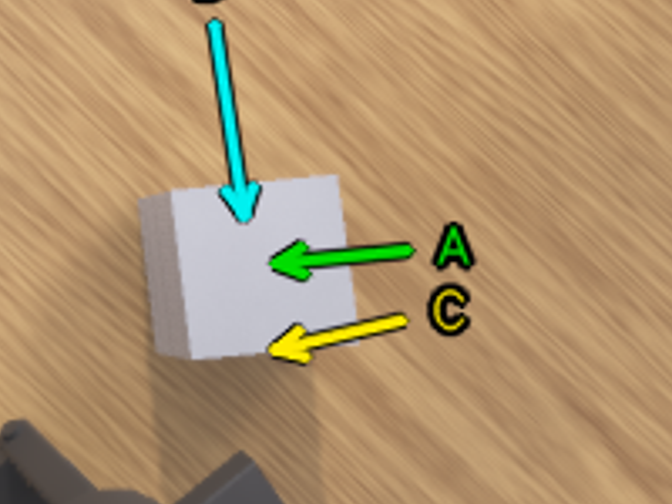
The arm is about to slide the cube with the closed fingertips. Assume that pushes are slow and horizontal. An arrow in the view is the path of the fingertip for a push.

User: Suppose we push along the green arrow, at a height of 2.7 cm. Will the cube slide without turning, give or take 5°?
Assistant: Yes
